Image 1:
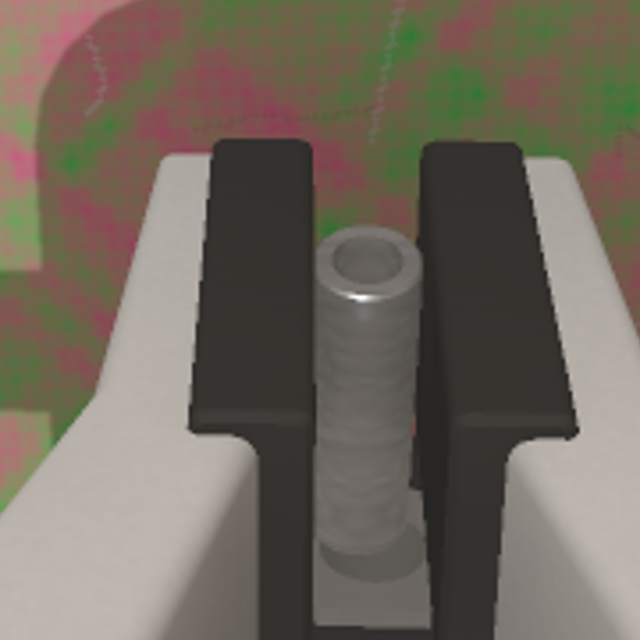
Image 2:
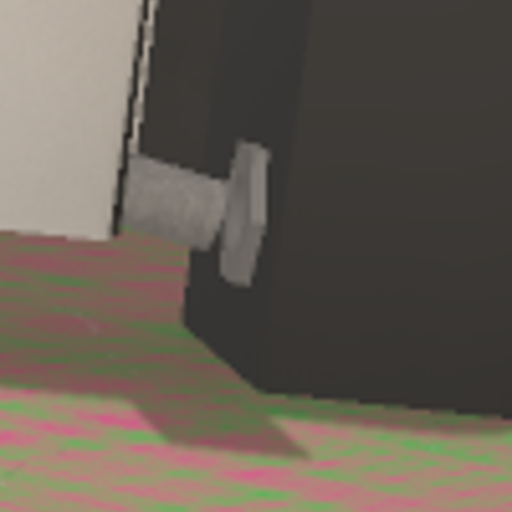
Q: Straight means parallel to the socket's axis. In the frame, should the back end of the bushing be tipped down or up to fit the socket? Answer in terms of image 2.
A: down

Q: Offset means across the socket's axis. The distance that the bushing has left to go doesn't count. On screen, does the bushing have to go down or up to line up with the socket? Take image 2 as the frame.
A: Up

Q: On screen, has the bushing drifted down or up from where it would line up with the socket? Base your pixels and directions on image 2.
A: Down

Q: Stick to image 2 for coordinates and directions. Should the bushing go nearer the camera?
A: No

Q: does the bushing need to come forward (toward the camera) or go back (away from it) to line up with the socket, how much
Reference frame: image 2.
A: back, 1.2 mm

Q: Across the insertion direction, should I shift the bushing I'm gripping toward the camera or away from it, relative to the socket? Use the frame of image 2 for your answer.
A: I should shift it away from the camera.
